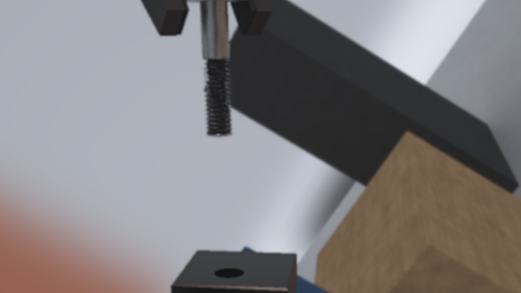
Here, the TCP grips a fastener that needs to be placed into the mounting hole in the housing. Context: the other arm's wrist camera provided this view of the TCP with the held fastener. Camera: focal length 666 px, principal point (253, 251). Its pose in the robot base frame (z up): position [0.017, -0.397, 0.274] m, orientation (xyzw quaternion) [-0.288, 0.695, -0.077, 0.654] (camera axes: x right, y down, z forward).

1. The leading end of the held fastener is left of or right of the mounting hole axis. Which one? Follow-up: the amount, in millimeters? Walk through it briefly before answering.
Leading end at (219, 135), mounting hole at (229, 273)
Gap along the axis ≈ 29.3 mm
Pushed straight in, it lands at (222, 261)
Its miss has a component of 6.1 px left
Scale that way ≈ 4.41 px/mm
Offset = 6.1 / 4.41 = 1.4 mm
Answer: left, 1.4 mm
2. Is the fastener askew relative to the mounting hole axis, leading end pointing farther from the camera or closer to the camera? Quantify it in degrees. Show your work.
If it were straight, the fastener would be seen about 83° from end-on
It's seen about 82° from end-on
Its back end leans 83 - 82 = 1° closer to the camera, so its leading end points farther from the camera
Answer: farther, 1 degree
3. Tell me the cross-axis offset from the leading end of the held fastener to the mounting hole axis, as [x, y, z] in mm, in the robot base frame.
[-7.9, -1.0, -1.7]
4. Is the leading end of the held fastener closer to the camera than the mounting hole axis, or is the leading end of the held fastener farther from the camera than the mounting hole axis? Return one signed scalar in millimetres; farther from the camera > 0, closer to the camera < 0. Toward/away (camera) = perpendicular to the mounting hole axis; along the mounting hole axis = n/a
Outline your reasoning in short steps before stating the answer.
Leading end at (219, 135), mounting hole at (229, 273)
Gap along the axis ≈ 29.3 mm
Pushed straight in, it lands at (222, 261)
Its miss has a component of 11.4 px farther from the camera
Scale that way ≈ 1.42 px/mm
Offset = 11.4 / 1.42 = 8.0 mm
Answer: 8.0
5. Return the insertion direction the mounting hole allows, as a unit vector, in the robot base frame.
[0.00, 0.86, -0.51]
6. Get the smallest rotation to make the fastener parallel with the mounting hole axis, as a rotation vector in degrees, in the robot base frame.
[1, 0, 0]
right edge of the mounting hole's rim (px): (244, 272)
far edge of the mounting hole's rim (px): (229, 268)
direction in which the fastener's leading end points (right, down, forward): [0.03, 0.95, 0.31]
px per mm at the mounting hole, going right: 4.5
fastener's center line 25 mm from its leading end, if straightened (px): (216, 14)
